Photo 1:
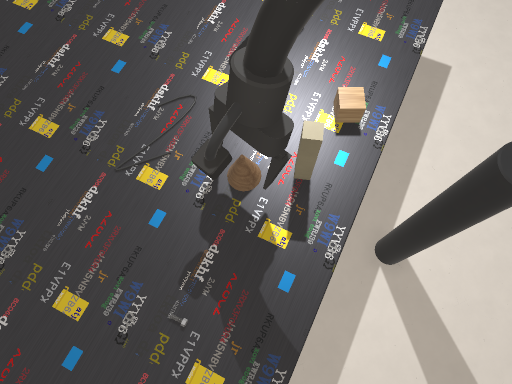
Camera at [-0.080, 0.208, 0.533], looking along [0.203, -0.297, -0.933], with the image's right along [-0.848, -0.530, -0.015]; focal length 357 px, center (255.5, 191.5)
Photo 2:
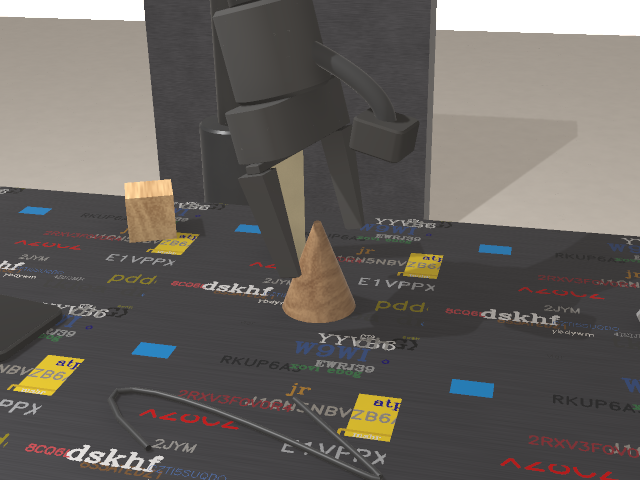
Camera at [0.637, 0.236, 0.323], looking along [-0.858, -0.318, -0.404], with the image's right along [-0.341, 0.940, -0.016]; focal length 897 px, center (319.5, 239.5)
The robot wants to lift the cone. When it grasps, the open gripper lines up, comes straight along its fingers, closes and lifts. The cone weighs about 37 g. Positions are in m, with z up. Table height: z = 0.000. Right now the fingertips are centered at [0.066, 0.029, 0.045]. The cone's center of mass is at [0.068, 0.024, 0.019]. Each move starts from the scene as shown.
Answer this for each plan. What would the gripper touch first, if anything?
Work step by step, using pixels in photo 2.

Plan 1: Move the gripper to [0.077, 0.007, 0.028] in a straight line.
Path of the gripper's tip: [325, 251] to [293, 274]
Height above the table: 0.045 m to 0.028 m
Nothing is in the way.
Answer: Nothing

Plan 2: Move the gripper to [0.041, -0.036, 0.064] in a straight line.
Path of the gripper's tip: [325, 251] to [258, 206]
Height above the table: 0.045 m to 0.064 m
After 0.025 m, a finger hits the tall block at [301, 117].
Answer: The tall block
